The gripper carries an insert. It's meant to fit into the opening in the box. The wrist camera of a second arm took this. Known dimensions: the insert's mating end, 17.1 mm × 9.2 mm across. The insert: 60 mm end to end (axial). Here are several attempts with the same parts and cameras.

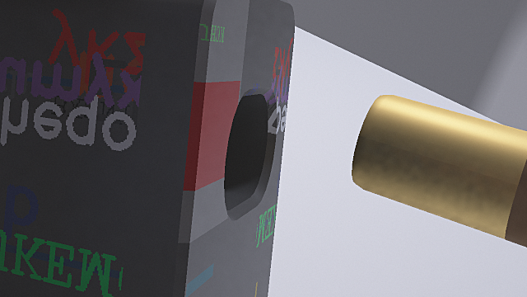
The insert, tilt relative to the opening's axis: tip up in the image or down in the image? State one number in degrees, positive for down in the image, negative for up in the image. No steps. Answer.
-10
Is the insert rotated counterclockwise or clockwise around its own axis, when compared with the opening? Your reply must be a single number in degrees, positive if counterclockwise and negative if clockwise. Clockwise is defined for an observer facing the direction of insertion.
-8
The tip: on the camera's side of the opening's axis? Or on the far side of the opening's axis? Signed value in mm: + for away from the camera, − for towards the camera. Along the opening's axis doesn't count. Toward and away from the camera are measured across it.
1.3
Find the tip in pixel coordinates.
(379, 142)
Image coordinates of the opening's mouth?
(253, 150)
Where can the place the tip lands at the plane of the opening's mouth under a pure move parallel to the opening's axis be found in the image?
(259, 126)
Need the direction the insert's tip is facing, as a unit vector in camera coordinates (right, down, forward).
[-0.79, -0.25, 0.56]

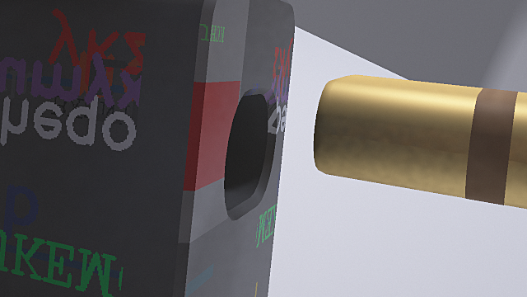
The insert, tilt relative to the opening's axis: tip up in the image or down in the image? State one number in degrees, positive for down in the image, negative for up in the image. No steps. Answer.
-1
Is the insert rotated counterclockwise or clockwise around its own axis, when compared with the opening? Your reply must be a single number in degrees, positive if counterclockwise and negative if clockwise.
4
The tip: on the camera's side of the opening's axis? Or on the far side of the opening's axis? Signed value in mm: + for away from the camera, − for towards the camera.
2.3
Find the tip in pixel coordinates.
(334, 121)
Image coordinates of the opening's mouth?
(253, 150)
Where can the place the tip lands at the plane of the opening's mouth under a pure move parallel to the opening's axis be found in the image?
(263, 111)
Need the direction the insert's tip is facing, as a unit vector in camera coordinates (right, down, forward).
[-0.87, -0.10, 0.49]

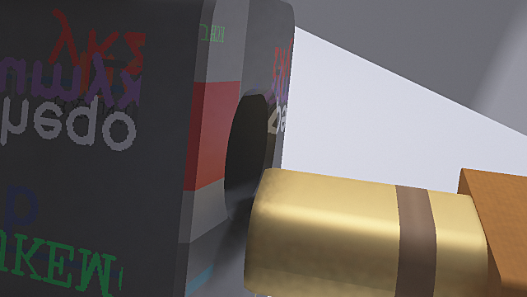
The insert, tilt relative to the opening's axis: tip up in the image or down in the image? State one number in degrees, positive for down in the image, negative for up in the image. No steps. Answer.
1
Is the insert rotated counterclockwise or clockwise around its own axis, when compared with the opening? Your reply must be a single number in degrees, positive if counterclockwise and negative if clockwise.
12
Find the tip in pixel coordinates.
(256, 225)
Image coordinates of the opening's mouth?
(253, 150)
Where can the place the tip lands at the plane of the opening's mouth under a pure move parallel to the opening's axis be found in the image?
(244, 223)
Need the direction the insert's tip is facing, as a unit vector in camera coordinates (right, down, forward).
[-0.95, -0.10, 0.30]

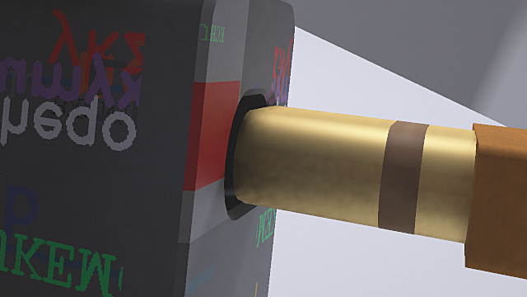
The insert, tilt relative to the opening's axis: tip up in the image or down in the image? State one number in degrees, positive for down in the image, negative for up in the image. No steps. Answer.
0
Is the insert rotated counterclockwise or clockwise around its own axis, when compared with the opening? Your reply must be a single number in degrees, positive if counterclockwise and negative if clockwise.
0
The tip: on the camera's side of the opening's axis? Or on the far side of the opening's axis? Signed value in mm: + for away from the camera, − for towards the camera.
0.0
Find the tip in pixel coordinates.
(255, 150)
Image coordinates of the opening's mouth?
(253, 150)
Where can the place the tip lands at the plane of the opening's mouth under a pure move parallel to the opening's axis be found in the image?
(253, 150)
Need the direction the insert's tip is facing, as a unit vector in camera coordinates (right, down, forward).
[-0.90, -0.10, 0.42]

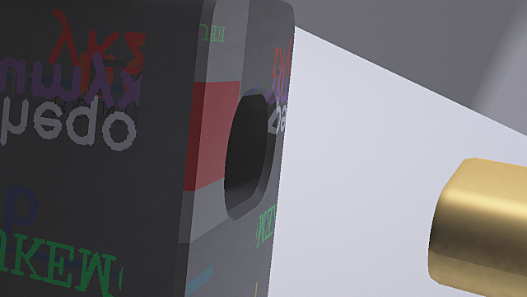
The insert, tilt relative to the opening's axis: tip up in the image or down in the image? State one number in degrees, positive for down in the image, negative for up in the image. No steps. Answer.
-3
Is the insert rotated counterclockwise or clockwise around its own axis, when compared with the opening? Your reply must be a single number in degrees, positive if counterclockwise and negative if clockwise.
14
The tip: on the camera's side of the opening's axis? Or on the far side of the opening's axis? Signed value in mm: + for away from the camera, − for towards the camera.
3.7
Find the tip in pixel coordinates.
(450, 216)
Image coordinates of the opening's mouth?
(253, 150)
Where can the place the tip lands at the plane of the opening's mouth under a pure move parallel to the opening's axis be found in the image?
(257, 182)
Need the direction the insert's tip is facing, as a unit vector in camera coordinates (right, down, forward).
[-0.80, -0.12, 0.58]

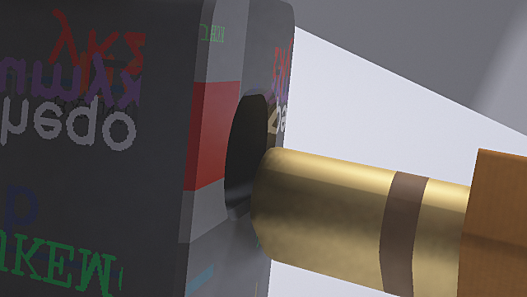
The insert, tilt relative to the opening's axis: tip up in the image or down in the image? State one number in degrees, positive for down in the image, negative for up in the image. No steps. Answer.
-3
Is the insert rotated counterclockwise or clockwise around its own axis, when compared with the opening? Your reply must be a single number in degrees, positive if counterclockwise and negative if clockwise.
-35
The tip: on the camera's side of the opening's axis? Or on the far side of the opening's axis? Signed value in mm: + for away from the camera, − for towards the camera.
8.6
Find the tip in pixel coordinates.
(270, 203)
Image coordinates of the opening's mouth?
(253, 150)
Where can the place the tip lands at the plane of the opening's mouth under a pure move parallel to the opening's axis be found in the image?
(264, 202)
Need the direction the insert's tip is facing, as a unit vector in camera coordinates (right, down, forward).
[-0.86, -0.14, 0.49]

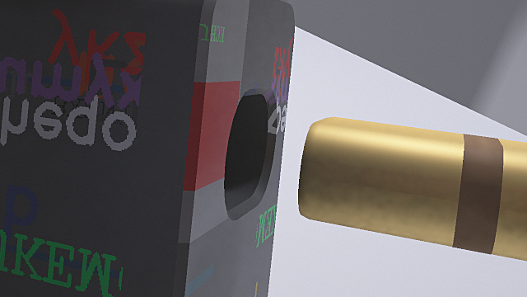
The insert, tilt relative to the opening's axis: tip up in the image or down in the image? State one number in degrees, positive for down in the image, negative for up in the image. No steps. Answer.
0
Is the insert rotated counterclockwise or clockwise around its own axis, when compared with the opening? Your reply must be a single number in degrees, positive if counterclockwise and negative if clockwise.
0
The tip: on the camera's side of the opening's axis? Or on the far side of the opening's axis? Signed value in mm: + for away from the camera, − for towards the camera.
0.1
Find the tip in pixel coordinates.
(314, 164)
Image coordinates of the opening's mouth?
(253, 150)
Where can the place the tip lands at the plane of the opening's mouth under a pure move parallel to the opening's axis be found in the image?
(253, 154)
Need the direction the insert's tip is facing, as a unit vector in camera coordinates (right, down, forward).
[-0.90, -0.11, 0.42]
